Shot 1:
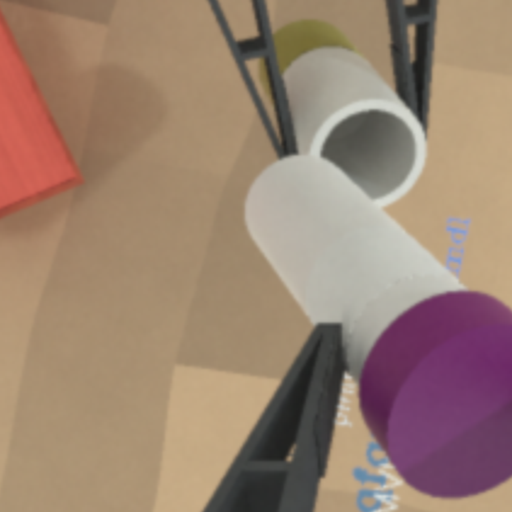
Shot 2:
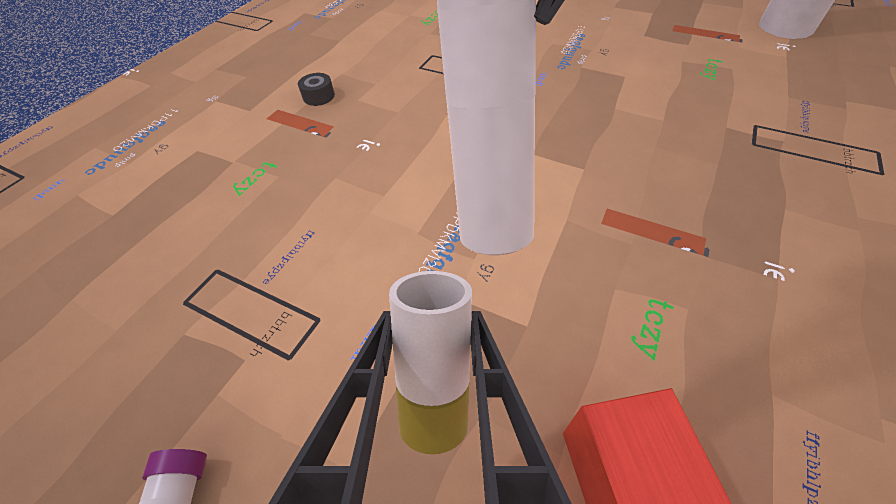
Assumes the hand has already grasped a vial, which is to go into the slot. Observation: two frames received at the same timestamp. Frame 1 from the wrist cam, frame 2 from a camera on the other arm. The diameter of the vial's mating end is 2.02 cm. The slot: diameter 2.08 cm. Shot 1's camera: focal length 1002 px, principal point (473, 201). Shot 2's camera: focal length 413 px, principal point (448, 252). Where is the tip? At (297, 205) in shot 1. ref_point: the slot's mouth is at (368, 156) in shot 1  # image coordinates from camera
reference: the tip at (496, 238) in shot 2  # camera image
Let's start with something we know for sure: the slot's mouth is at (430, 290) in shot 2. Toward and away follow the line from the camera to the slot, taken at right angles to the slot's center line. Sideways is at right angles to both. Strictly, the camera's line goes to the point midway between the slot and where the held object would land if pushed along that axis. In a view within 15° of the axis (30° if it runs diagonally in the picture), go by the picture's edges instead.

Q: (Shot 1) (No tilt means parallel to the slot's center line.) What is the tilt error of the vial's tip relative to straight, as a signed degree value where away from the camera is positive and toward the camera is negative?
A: +3°
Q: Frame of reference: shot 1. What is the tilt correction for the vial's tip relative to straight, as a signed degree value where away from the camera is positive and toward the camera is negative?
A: -3°
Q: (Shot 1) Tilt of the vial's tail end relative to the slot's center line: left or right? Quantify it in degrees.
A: 7° right
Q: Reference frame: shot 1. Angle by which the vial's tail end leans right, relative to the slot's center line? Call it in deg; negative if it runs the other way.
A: 7
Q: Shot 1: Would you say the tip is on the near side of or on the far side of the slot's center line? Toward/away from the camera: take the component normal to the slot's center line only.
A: Near side
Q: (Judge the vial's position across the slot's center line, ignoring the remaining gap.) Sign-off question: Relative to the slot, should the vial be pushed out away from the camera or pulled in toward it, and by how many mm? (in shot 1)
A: Out away from the camera, 9.0 mm
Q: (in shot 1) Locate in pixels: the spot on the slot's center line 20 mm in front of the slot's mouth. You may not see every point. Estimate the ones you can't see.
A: (397, 198)
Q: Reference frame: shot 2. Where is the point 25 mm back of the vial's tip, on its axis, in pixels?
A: (492, 149)
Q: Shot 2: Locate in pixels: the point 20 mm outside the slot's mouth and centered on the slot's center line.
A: (429, 229)
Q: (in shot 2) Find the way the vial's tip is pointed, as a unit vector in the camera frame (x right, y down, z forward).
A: [0.10, 0.86, 0.51]
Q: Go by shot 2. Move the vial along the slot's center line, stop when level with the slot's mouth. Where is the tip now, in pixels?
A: (493, 296)
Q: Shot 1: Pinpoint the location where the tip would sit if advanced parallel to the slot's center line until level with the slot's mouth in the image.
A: (277, 163)
